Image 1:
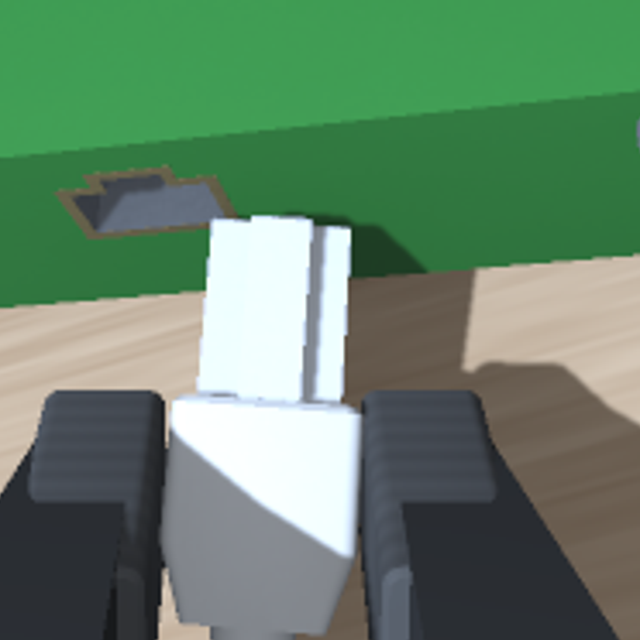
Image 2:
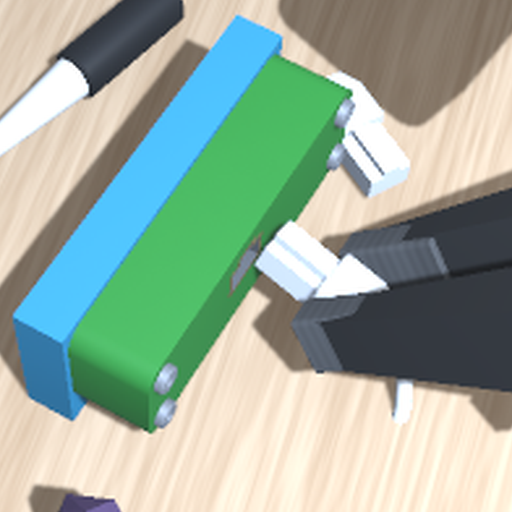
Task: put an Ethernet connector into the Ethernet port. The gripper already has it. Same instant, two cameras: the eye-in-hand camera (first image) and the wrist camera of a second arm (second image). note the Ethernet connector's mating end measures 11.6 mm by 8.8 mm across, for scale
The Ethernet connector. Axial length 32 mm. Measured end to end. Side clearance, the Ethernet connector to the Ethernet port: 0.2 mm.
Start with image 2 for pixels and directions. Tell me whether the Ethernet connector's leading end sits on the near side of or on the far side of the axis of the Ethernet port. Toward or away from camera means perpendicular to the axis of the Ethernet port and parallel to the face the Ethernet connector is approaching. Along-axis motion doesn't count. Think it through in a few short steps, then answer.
Image 2: tip at x=271, y=242, Ethernet port at x=245, y=264
Image 1: tip at x=281, y=230, Ethernet port at x=149, y=208
Let g be the gap along the axis, d the offset away from image 2's camera, and s the offset downward in image 2
s ≈ -7.2 mm
In image 2 it looks 3.1 mm out along the axis: 0.98 g + 0.22 d = 3.1
In image 1 it looks 11.4 mm across the axis (right is positive): 0.76 d - 0.65 s = 11.4
Solving: g = 1.2 mm, d = 8.8 mm
So: far side
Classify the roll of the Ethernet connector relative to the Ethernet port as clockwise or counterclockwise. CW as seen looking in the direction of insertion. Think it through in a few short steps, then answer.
Across its tip, its midline runs from x=259, y=256 to x=284, y=228
Matched to the Ethernet port, that would run from x=257, y=259 to x=286, y=225
So it's rolled about 14° clockwise
So: clockwise
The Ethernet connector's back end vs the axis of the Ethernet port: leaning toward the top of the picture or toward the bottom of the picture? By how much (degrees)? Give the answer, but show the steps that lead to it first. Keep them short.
Tip at x=271, y=242
10 mm back along its center line: x=305, y=269
If it were straight, that would be at x=310, y=261
The difference has a component of 9.2 px toward the bottom of the picture
At about 4.44 px/mm, that's 9.2 / 4.44 = 2.1 mm
Its back end leans asin(2.1 / 10) = 12° that way, so its tip points toward the top of the picture
So: down, 12 degrees
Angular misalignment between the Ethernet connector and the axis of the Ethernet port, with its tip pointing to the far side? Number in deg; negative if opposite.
-8
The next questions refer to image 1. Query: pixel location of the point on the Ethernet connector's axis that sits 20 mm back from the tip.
x=264, y=470
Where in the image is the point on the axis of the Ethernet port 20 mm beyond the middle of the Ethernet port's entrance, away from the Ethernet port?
x=133, y=433
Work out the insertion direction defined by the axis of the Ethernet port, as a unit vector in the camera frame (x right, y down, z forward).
[0.03, -0.83, 0.56]
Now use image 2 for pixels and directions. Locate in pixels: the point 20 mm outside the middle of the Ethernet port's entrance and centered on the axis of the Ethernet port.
x=324, y=304
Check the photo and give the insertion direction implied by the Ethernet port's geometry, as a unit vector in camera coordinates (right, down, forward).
[-0.86, -0.47, 0.19]
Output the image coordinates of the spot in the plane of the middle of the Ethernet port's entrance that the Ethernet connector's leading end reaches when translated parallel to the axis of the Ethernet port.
x=267, y=239
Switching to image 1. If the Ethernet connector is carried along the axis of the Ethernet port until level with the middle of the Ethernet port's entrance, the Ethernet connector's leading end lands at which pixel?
x=282, y=218
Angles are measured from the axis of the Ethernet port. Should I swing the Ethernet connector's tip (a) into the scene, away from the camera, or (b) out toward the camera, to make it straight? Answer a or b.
a
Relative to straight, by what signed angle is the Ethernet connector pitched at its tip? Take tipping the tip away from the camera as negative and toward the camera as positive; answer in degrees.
+14°
